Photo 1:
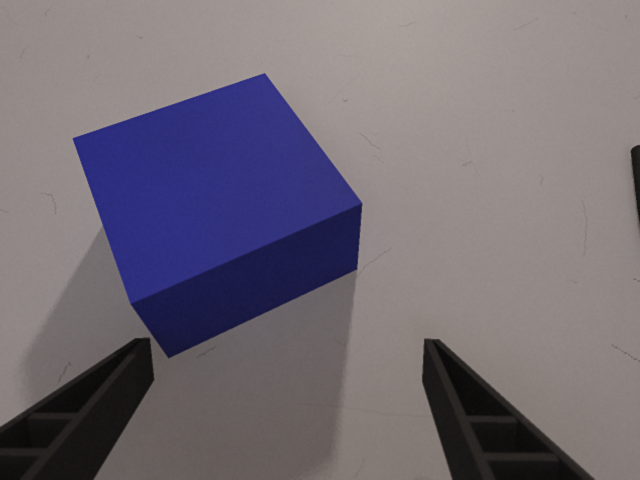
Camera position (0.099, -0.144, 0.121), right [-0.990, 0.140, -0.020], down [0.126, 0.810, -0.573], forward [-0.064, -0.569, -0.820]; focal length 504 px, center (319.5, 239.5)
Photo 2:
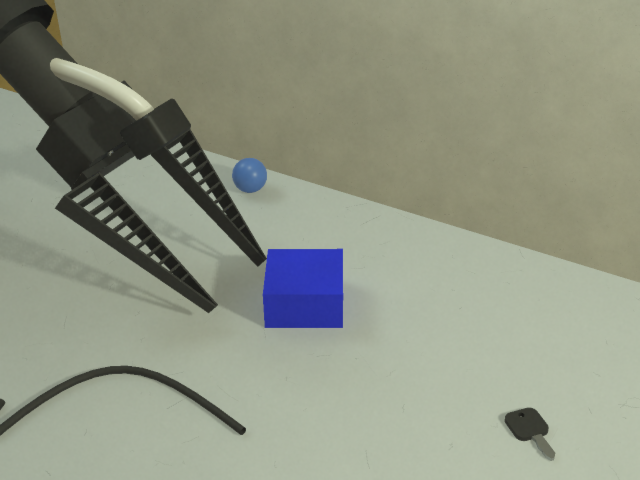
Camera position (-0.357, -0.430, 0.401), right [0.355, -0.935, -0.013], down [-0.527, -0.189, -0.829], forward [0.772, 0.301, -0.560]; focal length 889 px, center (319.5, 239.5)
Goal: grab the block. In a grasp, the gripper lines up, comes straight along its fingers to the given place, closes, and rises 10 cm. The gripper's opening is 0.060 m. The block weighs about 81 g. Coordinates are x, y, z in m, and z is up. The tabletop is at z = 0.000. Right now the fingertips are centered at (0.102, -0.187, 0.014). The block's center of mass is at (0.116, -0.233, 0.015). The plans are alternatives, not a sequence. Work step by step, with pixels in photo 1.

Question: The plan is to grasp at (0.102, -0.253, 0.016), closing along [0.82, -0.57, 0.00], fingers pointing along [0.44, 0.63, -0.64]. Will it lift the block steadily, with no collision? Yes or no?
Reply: Open fingertips: (180, 114) and (357, 177)
Their height above the table: 0.016 m
Way in: clear.
The fingers overlap it by 0.019 m from their tips.
They meet a corner or a slope.
That's too steep for friction to hold.
Answer: No

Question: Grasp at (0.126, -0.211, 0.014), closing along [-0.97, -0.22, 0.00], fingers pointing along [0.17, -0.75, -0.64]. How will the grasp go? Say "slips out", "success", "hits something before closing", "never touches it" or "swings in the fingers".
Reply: Open fingertips: (53, 324) and (294, 246)
Their height above the table: 0.014 m
Way in: a finger hits the block at (300, 239).
Answer: hits something before closing

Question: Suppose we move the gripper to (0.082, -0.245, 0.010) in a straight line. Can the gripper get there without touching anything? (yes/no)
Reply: Path of the gripper's tip: (286, 359) to (333, 170)
Height above the table: 0.014 m to 0.010 m
After 0.003 m, a finger hits the block at (146, 326).
Answer: no
